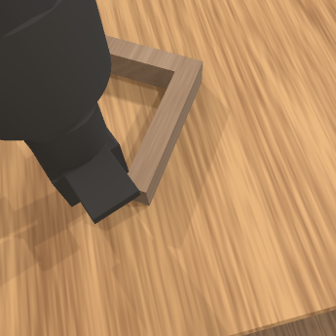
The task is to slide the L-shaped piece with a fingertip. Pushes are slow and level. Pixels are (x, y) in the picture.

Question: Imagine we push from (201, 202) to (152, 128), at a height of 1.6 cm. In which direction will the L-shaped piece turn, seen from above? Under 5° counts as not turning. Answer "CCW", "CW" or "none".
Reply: CW
